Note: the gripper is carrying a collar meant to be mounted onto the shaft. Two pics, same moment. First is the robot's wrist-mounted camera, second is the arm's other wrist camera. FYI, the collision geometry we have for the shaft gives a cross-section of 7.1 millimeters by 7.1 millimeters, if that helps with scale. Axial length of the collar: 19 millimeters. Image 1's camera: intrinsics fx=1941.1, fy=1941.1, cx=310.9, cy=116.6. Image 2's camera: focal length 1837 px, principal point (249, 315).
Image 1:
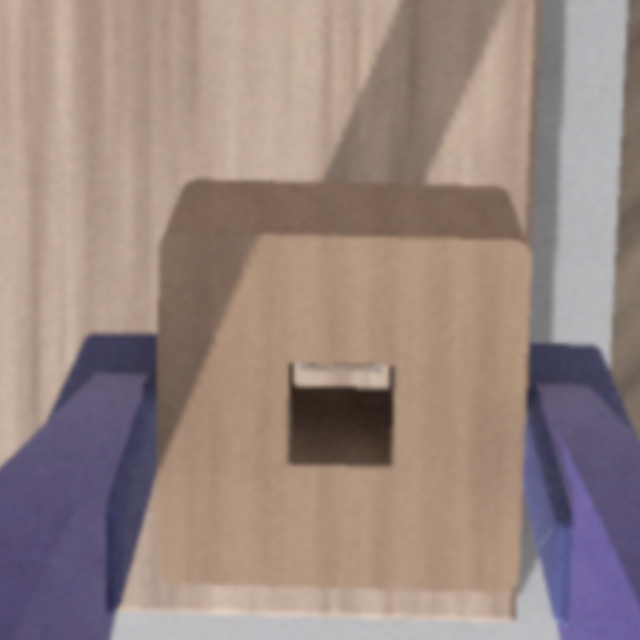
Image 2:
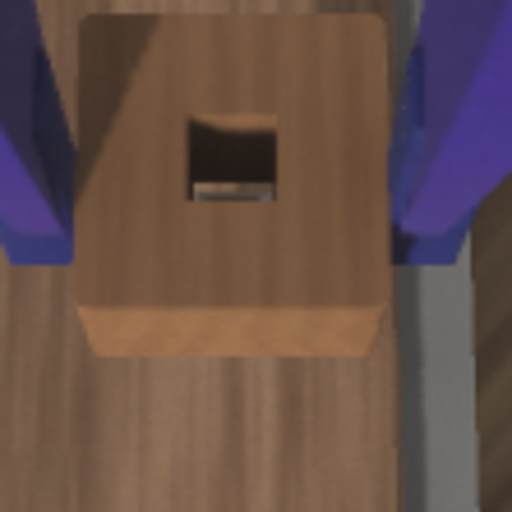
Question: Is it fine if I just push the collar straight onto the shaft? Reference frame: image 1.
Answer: Yes. It's lined up and straight, so slide it straight on.
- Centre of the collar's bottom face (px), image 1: (342, 340)
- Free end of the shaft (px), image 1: (341, 333)
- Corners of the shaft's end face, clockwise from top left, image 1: (309, 301), (375, 303), (373, 365), (308, 364)
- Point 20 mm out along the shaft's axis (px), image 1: (339, 413)
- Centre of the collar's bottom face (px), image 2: (233, 221)
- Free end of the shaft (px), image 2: (232, 224)
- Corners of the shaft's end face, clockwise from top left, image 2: (204, 197), (260, 197), (260, 251), (204, 251)
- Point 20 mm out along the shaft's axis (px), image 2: (230, 159)
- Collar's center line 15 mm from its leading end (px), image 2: (231, 172)
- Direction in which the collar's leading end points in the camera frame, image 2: [0.00, 0.25, 0.97]
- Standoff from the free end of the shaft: 1.5 mm
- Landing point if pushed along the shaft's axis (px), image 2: (233, 225)
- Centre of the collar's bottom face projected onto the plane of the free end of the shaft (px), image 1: (342, 335)
